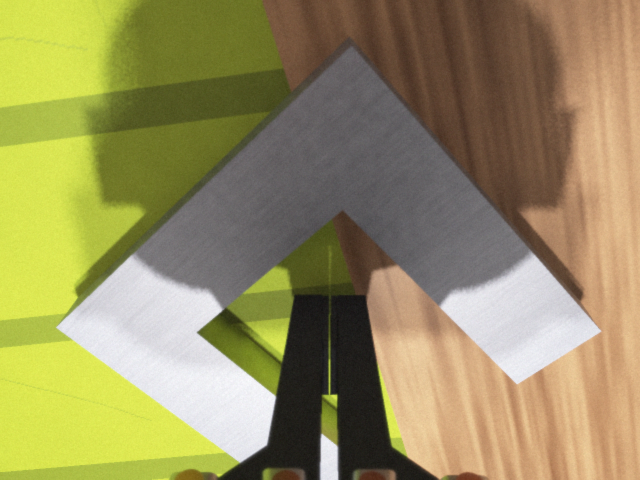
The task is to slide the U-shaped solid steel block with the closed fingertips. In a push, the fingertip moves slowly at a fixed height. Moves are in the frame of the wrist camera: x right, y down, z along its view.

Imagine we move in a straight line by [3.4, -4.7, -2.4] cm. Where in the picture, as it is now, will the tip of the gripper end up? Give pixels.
[494, 115]

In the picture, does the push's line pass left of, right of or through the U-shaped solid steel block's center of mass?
Right of it

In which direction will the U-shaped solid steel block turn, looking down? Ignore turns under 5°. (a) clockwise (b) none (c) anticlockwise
c
